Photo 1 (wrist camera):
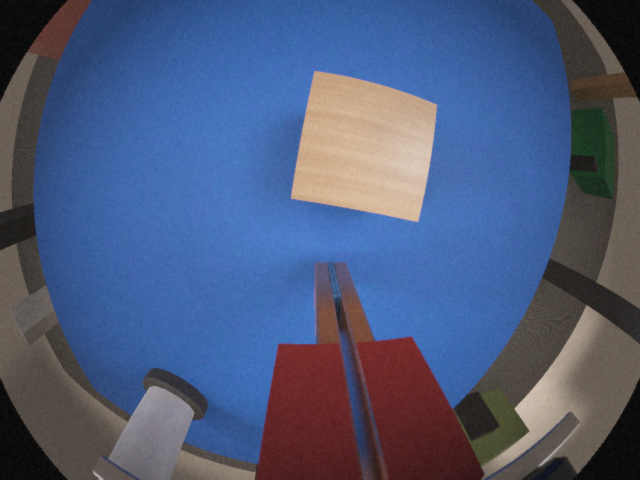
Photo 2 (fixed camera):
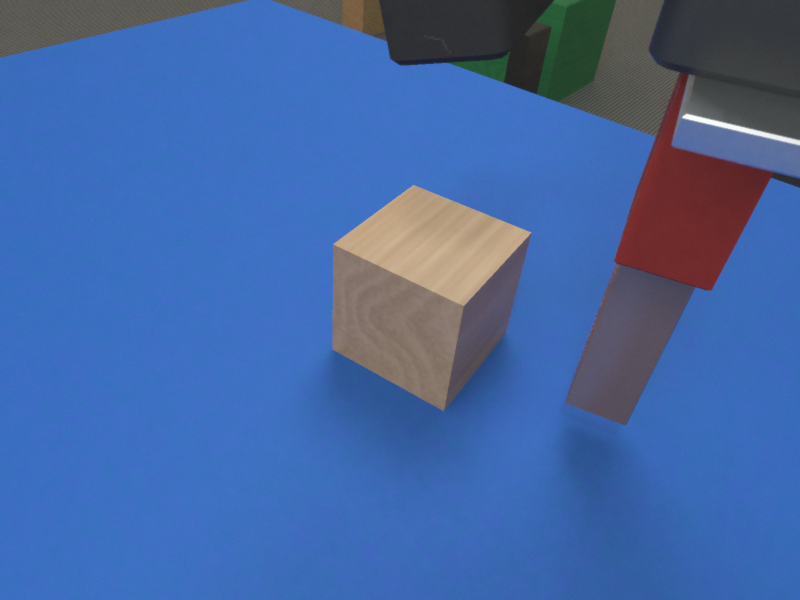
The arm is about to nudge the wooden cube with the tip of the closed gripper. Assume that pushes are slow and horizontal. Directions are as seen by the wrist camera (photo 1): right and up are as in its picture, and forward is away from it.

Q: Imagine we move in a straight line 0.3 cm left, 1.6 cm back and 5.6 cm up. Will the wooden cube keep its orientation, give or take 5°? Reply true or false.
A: false

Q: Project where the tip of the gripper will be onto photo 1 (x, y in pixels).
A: [324, 178]

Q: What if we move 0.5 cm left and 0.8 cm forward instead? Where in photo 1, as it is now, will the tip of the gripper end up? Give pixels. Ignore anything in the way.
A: [321, 275]

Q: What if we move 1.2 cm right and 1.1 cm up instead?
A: [350, 259]
